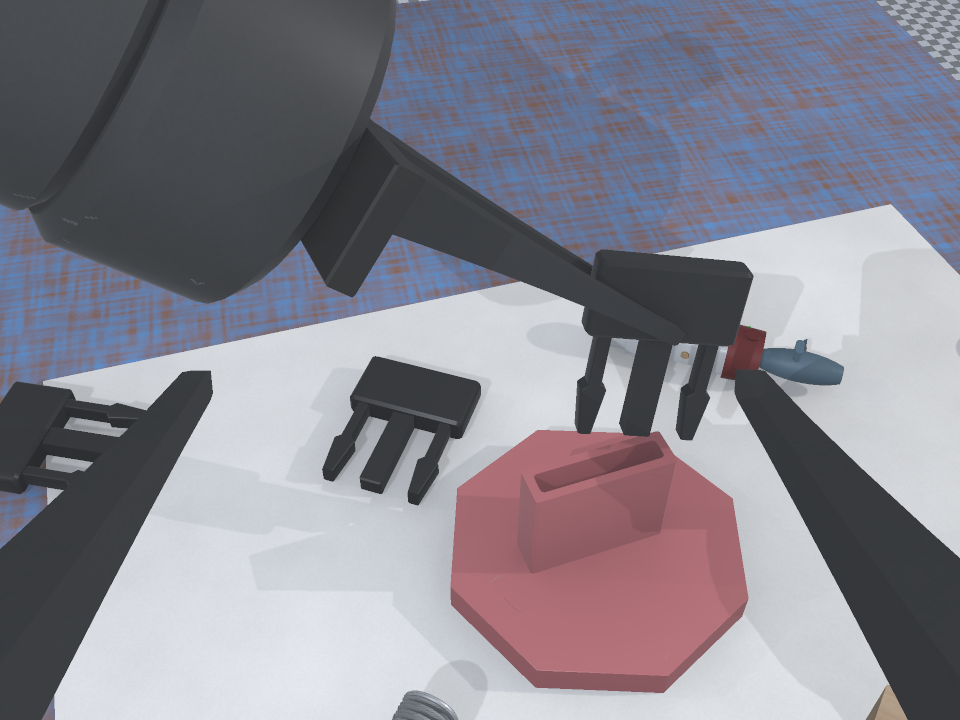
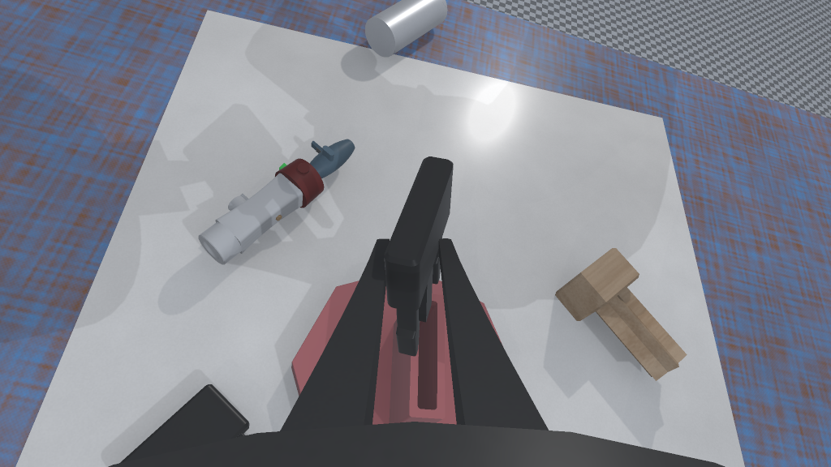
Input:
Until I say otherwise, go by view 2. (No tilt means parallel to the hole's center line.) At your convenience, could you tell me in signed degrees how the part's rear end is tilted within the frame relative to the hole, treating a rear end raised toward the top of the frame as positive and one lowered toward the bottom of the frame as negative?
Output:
+13.3°
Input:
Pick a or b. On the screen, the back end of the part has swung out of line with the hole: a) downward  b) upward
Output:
b
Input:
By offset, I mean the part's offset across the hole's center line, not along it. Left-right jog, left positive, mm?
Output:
-3.8 mm
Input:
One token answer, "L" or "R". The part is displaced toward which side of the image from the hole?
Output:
L
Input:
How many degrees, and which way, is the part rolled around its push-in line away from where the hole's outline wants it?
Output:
15.6° clockwise.
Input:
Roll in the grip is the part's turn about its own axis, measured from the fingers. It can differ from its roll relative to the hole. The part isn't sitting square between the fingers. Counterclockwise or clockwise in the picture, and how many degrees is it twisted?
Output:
Clockwise, 15.6°
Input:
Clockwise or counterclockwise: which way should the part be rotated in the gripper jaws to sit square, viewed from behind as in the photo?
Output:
Counterclockwise
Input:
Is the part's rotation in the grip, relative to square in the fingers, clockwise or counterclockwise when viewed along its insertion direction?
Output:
Clockwise
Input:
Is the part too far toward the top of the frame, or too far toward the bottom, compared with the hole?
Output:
Too far toward the top
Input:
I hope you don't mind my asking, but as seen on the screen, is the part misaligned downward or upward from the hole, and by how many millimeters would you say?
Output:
Upward, 11.6 mm
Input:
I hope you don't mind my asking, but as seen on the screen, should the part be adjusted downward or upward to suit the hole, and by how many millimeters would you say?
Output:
Downward, 11.6 mm
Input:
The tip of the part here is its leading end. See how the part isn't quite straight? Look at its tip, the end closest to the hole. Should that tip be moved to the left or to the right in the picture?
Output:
Left
